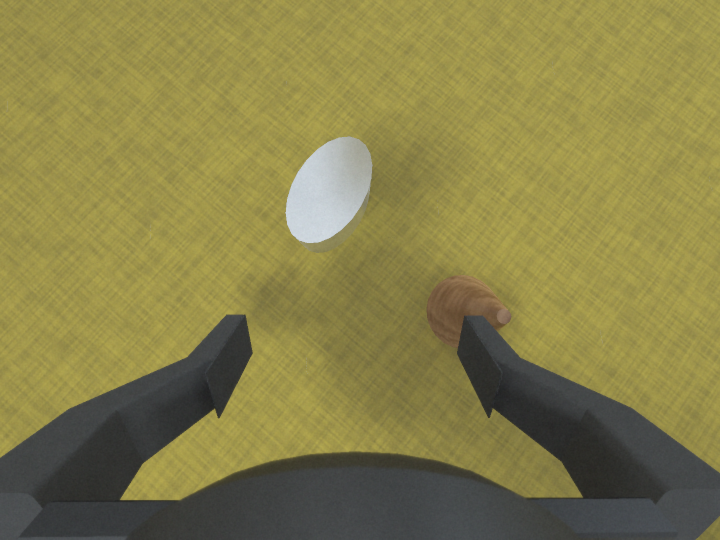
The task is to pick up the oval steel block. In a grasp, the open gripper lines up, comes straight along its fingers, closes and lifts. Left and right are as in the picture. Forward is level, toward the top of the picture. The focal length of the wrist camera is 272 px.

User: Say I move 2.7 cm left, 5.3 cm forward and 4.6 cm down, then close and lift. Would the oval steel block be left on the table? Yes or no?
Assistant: Yes

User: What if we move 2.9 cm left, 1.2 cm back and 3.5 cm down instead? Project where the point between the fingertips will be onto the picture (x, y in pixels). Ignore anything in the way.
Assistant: (301, 348)
